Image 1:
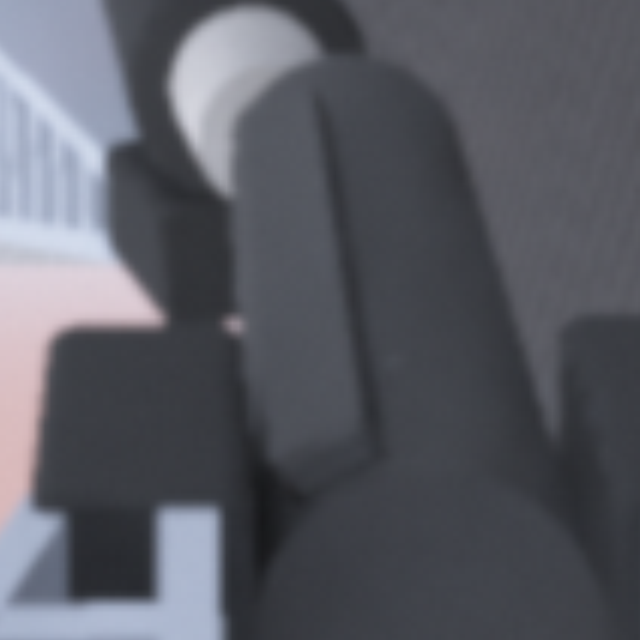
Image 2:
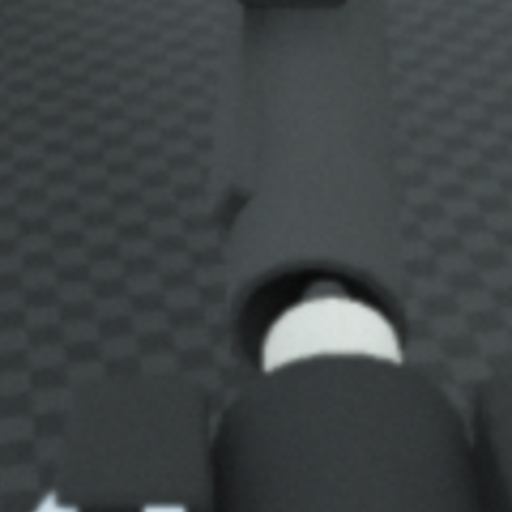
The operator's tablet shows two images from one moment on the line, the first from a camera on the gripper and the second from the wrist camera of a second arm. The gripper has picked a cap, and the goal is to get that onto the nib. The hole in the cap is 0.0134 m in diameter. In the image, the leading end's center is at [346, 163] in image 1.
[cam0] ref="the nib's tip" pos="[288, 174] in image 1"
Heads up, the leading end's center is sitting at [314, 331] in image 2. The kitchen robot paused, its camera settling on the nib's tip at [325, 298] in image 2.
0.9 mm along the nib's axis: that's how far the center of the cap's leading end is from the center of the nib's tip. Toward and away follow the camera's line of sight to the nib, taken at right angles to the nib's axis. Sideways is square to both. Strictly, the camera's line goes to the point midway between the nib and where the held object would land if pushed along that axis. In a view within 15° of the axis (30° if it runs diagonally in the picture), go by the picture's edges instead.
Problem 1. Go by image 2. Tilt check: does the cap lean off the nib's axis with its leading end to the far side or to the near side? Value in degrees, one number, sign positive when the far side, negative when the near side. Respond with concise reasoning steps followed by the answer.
Leading end at [314, 331]
50 mm back along its center line: [315, 36]
If it were straight, that would be at [295, 76]
The difference has a component of 38.7 px to the near side
At about 8.07 px/mm, that's 38.7 / 8.07 = 4.8 mm
Its rear end leans asin(4.8 / 50) = 6° that way, so its leading end points to the far side
=> +6
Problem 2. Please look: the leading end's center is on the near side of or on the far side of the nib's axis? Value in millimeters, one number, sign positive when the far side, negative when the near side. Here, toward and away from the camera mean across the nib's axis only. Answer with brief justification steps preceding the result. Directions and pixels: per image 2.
Image 2: leading end at [314, 331], nib at [325, 298]
Image 1: leading end at [346, 163], nib at [288, 174]
Let g be the gap along the axis, d the offset away from image 2's camera, and s the offset to the right in image 2
s ≈ -1.2 mm
In image 2 it looks -2.6 mm out along the axis: 0.55 g - 0.84 d - 0.01 s = -2.6
In image 1 it looks 0.9 mm out along the axis: 0.35 g + 0.41 d + 0.84 s = 0.9
Solving: g = 1.0 mm, d = 3.8 mm
=> +3.8
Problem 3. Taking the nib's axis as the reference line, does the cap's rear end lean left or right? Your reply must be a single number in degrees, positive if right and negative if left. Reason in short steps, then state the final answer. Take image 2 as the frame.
Leading end at [314, 331]
50 mm back along its center line: [315, 36]
If it were straight, that would be at [295, 76]
The difference has a component of 23.5 px right
At about 8.96 px/mm, that's 23.5 / 8.96 = 2.6 mm
Its rear end leans asin(2.6 / 50) = 3° that way, so its leading end points left
=> +3
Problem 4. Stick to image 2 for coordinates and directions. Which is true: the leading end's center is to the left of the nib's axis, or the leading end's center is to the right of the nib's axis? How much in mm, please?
1.2 mm left
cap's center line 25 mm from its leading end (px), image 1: [374, 325]
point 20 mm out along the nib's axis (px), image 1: [335, 284]
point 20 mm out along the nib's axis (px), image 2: [315, 182]
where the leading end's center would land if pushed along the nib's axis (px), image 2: [315, 337]
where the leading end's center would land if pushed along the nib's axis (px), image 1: [344, 159]
